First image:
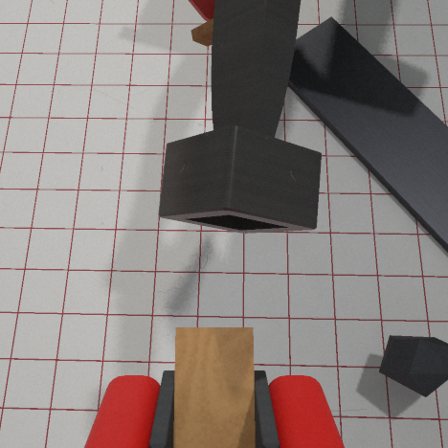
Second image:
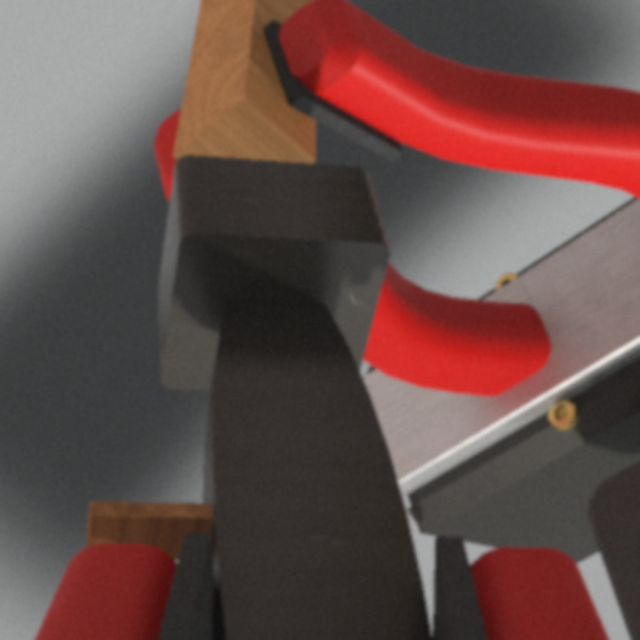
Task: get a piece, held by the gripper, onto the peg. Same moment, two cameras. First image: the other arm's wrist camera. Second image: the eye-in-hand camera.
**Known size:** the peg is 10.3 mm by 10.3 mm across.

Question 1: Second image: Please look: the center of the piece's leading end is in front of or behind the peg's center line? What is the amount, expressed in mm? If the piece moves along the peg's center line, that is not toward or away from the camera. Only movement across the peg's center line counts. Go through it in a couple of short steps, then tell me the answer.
The second image: leading end at [260, 236], peg at [244, 158]
The first image: leading end at [235, 223], peg at [214, 329]
Let g be the gap along the axis, d the offset away from the second image's camera, and s the offset to the right in the second image
s ≈ 2.3 mm
In the second image it looks 7.0 mm out along the axis: 0.58 g + 0.82 d - 0.01 s = 7.0
In the first image it looks 15.3 mm out along the axis: 1.0 g + 0.03 d + 0.04 s = 15.3
Solving: g = 15.3 mm, d = -2.2 mm
Final answer: in front, 2.2 mm

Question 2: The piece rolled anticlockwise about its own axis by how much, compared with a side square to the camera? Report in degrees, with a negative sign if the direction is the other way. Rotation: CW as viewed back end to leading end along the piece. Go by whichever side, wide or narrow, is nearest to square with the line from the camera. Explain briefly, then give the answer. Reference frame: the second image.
Across its leading end, its midline runs from [165, 231] to [353, 242]
Square to the camera, that would run from [166, 250] to [354, 223]
So it's rolled about 15° clockwise
Final answer: -15

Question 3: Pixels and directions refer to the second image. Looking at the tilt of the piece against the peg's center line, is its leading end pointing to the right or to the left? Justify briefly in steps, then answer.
Leading end at [260, 236]
30 mm back along its center line: [296, 489]
If it were straight, that would be at [241, 491]
The difference has a component of 54.8 px to the right
At about 13.7 px/mm, that's 54.8 / 13.7 = 4.0 mm
Its back end leans asin(4.0 / 30) = 8° that way, so its leading end points to the left
Final answer: left

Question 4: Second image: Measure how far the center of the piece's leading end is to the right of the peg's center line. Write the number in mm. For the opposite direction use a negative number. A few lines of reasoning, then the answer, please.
Leading end at [260, 236], peg at [244, 158]
Gap along the axis ≈ 15.3 mm
Pushed straight on, it lands at [267, 143]
Its miss has a component of 22.2 px to the right
Scale that way ≈ 9.82 px/mm
Offset = 22.2 / 9.82 = 2.3 mm
Final answer: +2.3
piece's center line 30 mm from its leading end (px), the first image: [253, 33]
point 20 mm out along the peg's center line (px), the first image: [214, 193]
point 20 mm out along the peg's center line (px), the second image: [231, 286]
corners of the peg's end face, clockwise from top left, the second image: [172, 156], [244, 98], [315, 161], [244, 215]
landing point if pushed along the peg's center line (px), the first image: [236, 329]
